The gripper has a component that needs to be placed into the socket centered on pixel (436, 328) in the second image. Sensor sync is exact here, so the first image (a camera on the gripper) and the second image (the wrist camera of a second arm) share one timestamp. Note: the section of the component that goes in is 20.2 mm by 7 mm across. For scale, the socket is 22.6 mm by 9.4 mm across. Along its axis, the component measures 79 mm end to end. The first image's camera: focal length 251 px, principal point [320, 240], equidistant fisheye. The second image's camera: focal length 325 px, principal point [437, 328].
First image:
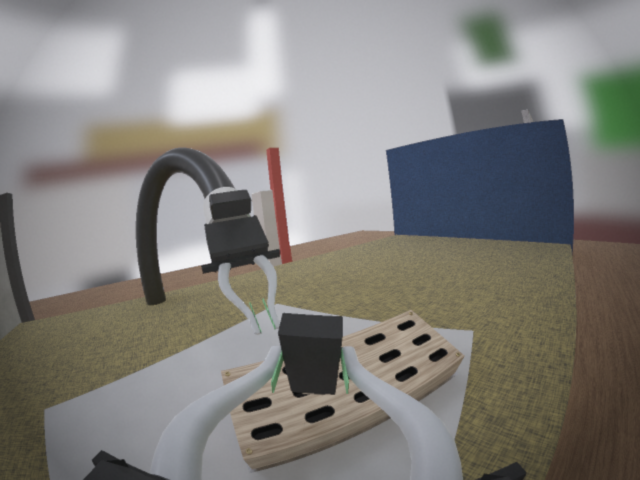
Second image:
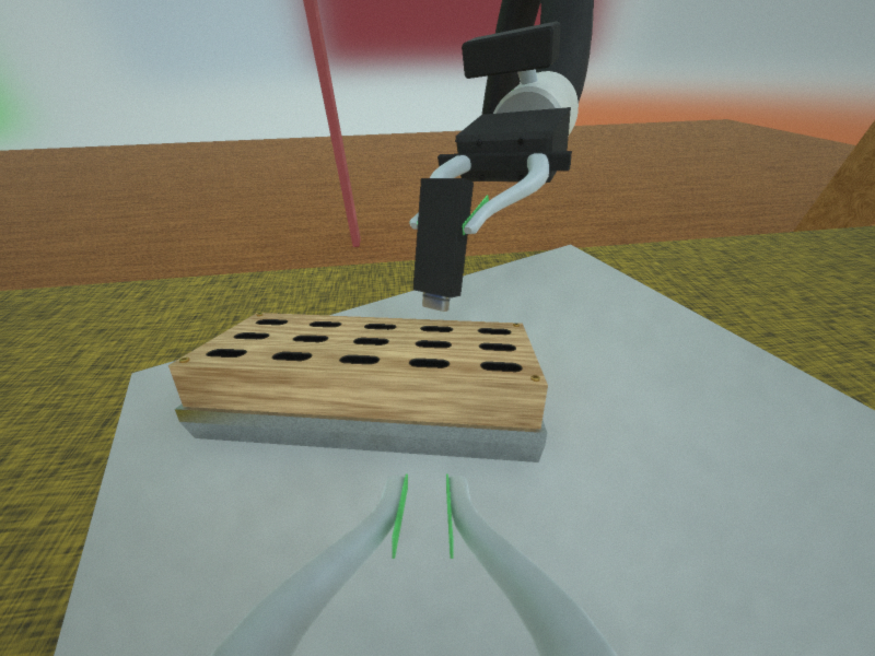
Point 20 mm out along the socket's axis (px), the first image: [320, 402]
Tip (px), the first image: [314, 390]
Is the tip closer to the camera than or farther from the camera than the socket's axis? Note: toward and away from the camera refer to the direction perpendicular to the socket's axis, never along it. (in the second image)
Closer
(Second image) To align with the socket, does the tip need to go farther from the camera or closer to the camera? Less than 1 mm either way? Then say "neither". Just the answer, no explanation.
Farther
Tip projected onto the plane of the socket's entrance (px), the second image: [434, 335]
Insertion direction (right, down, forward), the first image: [-0.01, 0.91, 0.41]
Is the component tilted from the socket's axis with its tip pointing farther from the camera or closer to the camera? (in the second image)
Closer
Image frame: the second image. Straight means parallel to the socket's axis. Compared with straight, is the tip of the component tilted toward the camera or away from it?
The tip is tilted 7° toward the camera.
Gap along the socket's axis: 20 mm
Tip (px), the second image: [435, 308]
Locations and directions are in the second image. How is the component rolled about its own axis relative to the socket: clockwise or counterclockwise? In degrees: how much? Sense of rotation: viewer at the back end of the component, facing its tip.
Clockwise, 29 degrees
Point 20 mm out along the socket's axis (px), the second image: [436, 302]
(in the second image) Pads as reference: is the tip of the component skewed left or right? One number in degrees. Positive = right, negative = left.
0
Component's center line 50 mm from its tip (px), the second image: [442, 230]
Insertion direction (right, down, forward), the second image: [-0.01, 0.92, 0.39]
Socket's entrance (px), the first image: [319, 414]
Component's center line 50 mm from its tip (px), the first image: [312, 356]
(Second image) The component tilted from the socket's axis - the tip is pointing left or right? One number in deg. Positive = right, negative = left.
-5
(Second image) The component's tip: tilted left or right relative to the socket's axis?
Left
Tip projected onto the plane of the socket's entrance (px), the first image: [314, 403]
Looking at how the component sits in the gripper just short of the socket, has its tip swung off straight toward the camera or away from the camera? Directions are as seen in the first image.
Its tip has swung 8° away from the camera.
